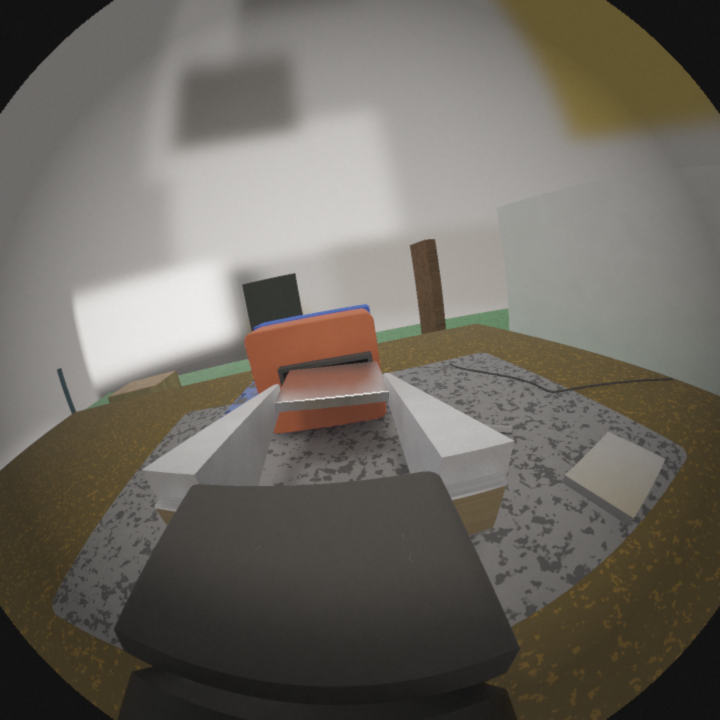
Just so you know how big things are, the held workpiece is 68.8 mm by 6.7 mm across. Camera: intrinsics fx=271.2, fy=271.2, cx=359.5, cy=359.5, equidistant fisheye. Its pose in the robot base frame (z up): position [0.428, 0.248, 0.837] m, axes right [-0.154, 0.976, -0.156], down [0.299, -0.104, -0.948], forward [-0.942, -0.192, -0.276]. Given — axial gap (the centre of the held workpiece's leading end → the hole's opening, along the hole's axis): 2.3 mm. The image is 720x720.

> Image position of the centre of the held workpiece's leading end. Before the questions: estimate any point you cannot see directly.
(333, 369)

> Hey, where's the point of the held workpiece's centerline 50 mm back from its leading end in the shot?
(331, 397)

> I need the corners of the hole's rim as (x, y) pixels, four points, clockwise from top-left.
(282, 372), (367, 358), (369, 367), (284, 381)

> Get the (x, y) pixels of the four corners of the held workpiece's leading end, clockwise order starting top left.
(289, 370), (376, 361), (377, 369), (291, 378)

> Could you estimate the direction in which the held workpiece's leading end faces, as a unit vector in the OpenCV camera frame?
[-0.07, -0.30, 0.95]

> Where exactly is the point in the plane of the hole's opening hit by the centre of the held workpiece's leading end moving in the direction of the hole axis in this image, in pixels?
(333, 369)

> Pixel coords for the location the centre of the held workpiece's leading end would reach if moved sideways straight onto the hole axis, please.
(325, 371)

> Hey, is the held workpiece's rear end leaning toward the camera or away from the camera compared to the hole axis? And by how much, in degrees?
away, 2°

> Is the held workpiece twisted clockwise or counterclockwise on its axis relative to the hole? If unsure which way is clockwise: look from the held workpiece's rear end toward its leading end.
clockwise

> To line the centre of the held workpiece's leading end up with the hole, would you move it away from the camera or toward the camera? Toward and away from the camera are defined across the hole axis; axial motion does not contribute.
away

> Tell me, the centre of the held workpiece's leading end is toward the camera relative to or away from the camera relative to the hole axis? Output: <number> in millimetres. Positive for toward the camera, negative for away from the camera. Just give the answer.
2.1

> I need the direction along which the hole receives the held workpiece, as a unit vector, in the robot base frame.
[-0.98, -0.22, 0.00]

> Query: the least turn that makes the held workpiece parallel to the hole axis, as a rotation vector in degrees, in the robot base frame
[0, -2, 0]

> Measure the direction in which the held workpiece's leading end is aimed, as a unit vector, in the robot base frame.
[-0.98, -0.22, 0.04]

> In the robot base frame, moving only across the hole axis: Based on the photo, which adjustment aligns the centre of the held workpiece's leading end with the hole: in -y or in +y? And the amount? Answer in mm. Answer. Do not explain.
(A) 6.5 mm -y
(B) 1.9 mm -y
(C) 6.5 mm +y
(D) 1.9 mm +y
A

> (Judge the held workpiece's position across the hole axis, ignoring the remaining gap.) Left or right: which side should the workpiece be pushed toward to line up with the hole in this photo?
left

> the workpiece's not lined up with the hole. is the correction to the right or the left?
to the left

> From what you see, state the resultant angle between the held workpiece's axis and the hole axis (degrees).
2°
